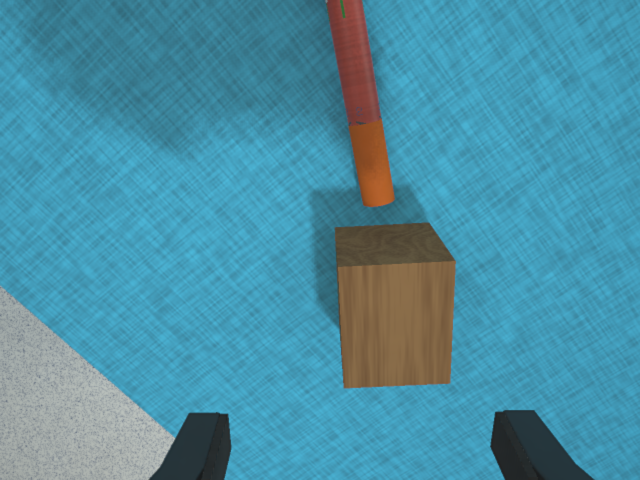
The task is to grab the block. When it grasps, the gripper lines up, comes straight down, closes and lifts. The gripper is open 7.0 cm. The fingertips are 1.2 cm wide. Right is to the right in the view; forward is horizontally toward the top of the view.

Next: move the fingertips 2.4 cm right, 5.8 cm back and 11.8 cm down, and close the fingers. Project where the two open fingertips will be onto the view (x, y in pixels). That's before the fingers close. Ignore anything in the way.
[320, 359] and [449, 358]

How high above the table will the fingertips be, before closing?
2.0 cm

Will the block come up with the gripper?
No.

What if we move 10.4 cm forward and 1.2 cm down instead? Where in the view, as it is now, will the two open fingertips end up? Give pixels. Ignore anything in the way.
[209, 8] and [531, 4]

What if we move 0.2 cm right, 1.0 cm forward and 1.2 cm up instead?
[227, 434] and [522, 432]

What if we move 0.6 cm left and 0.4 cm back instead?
[210, 441] and [469, 439]

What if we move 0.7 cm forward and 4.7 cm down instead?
[252, 319] and [449, 318]

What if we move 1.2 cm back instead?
[233, 464] and [486, 463]

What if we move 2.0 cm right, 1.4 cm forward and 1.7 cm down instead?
[304, 349] and [546, 347]

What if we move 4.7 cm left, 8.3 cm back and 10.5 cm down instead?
[186, 414] and [318, 413]

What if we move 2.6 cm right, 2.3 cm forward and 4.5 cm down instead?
[326, 279] and [532, 277]
